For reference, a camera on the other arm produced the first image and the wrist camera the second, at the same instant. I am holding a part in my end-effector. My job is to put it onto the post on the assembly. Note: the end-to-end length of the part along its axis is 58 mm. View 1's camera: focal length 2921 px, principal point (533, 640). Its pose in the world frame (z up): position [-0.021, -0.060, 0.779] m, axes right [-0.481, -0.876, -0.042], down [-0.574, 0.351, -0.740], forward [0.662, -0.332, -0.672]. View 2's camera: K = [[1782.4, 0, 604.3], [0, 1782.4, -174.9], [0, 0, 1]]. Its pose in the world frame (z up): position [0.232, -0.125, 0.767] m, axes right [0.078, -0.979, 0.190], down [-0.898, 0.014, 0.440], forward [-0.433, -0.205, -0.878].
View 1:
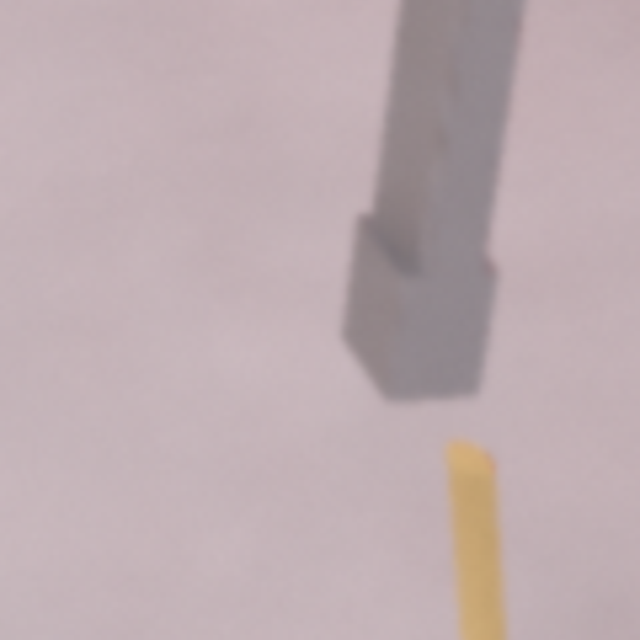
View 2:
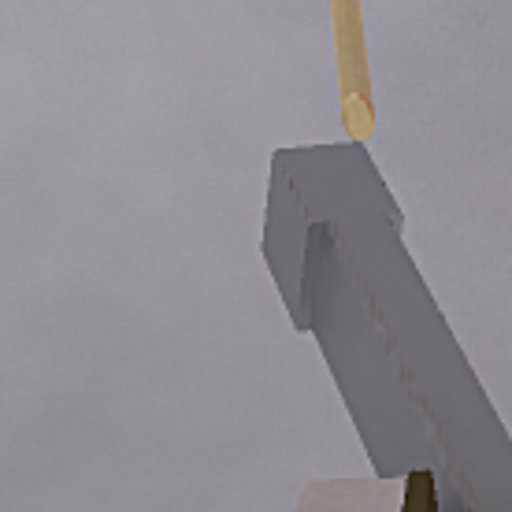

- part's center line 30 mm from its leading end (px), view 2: (435, 445)
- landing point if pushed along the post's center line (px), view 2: (306, 122)
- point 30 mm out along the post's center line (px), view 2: (387, 361)
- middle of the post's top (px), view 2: (358, 119)
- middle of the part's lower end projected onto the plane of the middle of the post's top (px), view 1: (418, 474)
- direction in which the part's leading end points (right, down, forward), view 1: [-0.15, 0.82, 0.55]
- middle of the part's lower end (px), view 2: (311, 195)
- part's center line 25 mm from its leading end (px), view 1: (453, 56)
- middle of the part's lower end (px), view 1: (409, 368)

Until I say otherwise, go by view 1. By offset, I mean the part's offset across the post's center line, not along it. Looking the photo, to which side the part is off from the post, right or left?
Left

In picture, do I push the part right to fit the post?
Yes

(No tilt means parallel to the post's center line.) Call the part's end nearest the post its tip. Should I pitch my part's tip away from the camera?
Yes.

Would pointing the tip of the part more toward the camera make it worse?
Yes
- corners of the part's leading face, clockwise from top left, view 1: (338, 338), (432, 332), (482, 398), (385, 406)

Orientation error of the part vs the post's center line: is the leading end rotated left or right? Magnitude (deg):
left, 11°

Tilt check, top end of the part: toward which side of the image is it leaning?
Right

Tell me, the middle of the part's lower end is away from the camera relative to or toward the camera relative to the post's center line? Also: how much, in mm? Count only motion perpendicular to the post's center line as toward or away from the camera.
toward, 2.0 mm

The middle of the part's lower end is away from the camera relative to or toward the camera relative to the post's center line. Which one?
toward
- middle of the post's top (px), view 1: (470, 454)

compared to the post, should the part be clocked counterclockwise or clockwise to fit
counterclockwise
